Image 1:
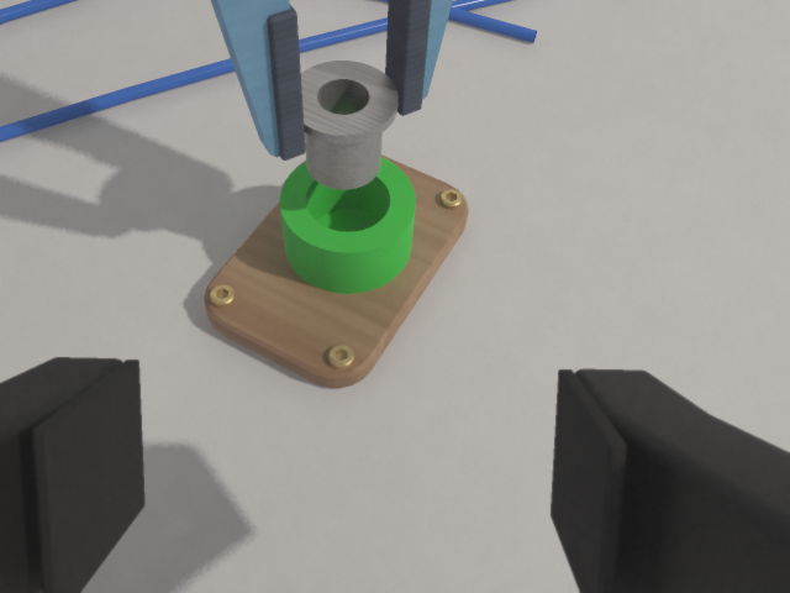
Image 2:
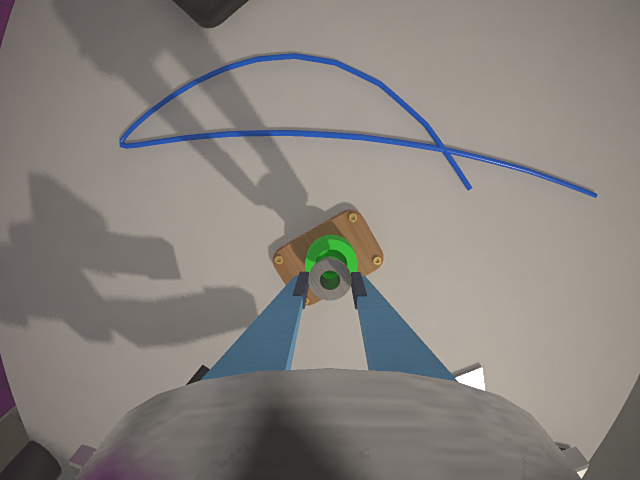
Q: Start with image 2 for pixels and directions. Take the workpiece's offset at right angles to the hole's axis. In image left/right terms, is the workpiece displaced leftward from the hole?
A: Yes
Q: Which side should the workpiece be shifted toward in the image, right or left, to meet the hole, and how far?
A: Right, 0.7 mm
